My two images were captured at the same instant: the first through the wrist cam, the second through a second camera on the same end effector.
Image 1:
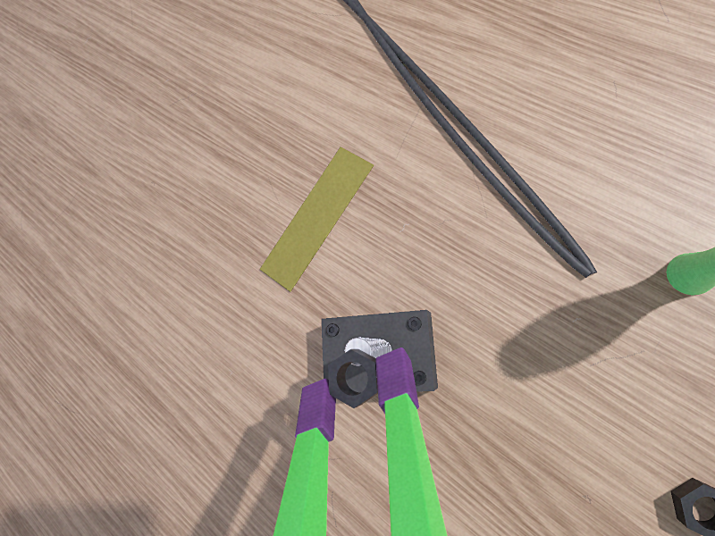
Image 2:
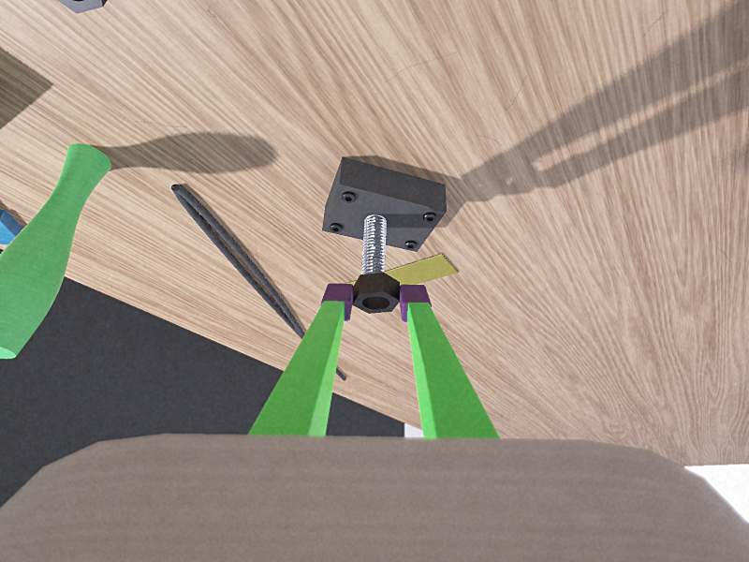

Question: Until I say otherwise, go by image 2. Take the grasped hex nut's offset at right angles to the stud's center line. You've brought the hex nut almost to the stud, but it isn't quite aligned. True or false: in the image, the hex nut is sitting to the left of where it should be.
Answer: False
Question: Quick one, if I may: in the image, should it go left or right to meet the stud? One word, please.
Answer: left
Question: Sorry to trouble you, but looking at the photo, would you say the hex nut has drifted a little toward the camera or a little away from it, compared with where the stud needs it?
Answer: toward
